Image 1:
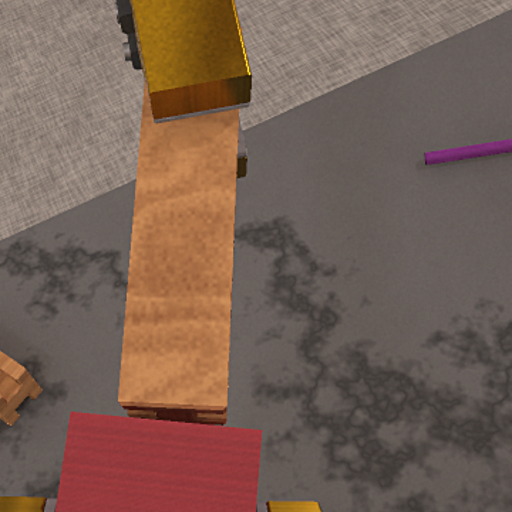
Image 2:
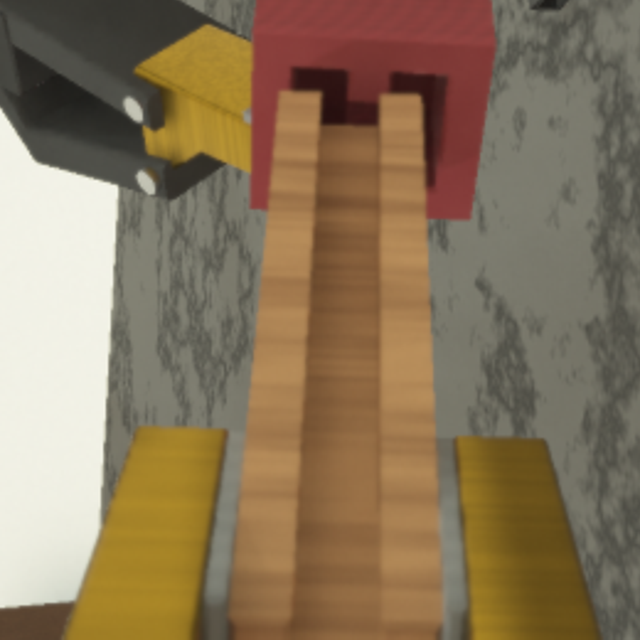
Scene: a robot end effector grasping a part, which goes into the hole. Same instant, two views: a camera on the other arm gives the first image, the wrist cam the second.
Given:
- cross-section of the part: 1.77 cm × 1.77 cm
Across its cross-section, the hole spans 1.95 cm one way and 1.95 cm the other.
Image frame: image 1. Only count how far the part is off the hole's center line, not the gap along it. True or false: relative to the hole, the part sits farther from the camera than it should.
False

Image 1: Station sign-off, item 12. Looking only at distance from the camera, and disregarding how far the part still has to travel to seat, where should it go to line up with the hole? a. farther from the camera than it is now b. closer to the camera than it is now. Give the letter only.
a

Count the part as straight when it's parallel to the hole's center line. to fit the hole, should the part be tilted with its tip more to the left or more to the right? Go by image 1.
left
